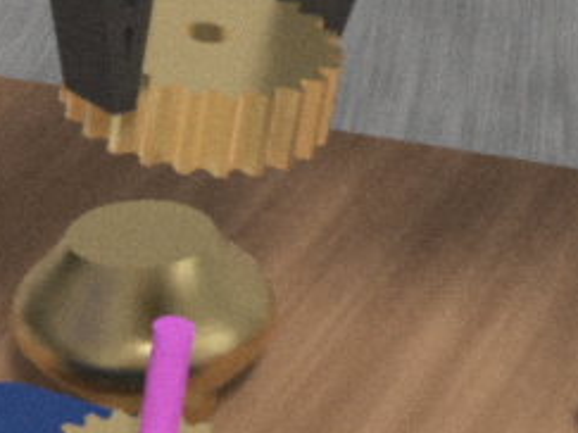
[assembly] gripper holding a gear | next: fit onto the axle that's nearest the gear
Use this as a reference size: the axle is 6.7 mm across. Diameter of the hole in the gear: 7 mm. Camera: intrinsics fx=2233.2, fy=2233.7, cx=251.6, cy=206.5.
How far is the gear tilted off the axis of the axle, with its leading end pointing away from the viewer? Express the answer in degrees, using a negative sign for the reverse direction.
1

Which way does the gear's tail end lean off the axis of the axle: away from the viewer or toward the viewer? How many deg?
Toward, 1°

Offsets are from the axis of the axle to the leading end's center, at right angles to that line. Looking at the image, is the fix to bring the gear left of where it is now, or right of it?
The fix is to bring it right.

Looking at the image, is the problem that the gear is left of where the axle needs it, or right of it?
It's left of it.

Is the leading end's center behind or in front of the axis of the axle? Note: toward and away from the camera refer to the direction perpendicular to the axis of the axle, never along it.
In front

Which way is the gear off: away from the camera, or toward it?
toward

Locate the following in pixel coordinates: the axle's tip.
(173, 327)

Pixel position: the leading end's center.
(194, 108)

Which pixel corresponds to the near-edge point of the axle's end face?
(172, 338)

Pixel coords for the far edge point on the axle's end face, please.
(175, 316)

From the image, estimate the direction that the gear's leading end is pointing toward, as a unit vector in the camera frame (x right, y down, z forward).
[-0.15, 0.86, 0.50]

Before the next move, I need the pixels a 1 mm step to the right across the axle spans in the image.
6.1

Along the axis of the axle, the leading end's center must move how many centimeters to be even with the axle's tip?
4.5 cm

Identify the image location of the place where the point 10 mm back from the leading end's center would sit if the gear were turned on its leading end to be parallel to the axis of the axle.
(203, 49)

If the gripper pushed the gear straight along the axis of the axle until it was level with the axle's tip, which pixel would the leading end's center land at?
(159, 357)

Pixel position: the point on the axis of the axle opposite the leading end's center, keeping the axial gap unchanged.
(209, 82)

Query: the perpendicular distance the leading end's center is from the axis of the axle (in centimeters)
1.0 cm
